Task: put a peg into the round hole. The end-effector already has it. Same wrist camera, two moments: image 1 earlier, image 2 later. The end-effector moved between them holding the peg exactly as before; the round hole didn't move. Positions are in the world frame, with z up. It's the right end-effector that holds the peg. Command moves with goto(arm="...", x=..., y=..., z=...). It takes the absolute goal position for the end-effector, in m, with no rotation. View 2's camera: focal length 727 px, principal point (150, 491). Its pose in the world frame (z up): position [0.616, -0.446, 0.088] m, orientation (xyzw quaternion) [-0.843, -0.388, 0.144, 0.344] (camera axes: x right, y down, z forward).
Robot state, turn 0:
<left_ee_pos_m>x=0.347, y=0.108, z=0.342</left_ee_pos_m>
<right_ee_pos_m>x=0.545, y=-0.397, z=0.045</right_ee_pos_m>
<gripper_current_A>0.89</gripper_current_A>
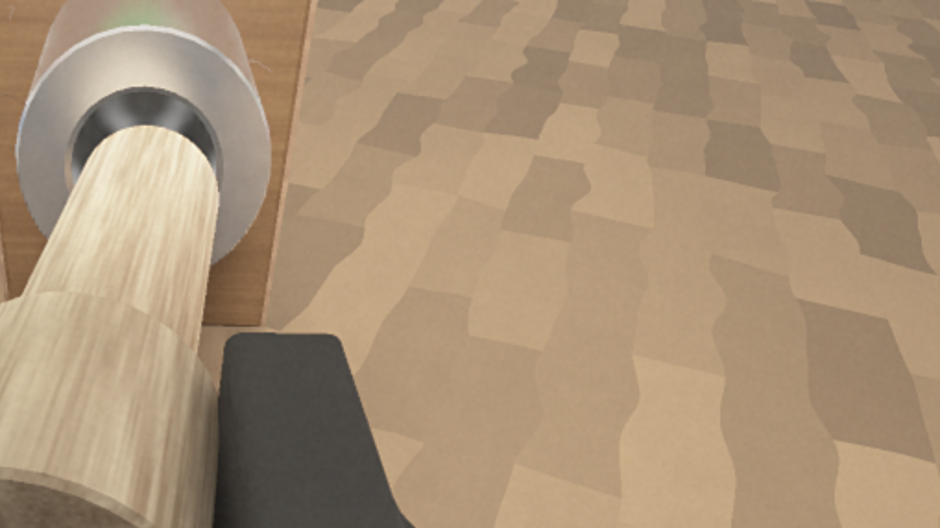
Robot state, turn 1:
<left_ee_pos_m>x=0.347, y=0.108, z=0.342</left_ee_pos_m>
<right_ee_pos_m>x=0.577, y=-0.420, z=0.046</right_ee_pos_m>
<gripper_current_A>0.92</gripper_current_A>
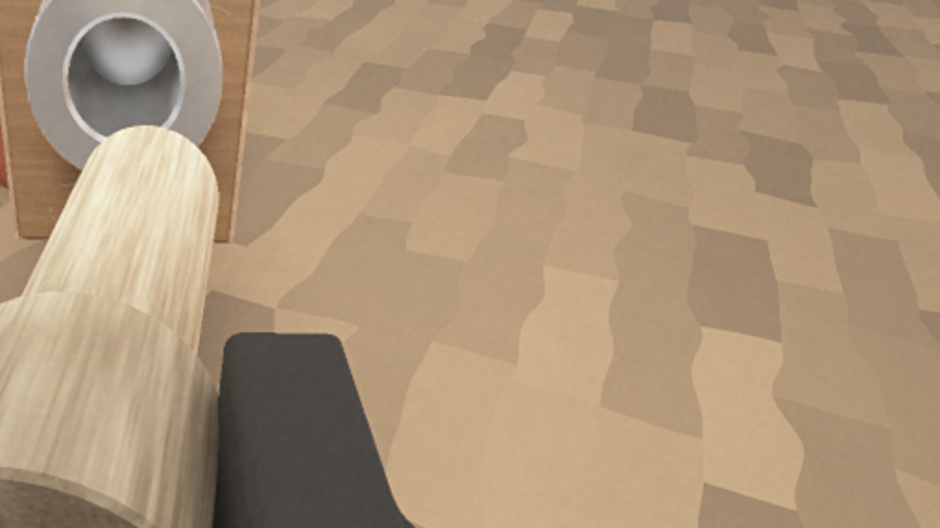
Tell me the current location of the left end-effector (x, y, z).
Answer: x=0.347, y=0.108, z=0.342
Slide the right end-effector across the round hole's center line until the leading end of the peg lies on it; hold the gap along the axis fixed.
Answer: goto(arm="right", x=0.574, y=-0.423, z=0.047)
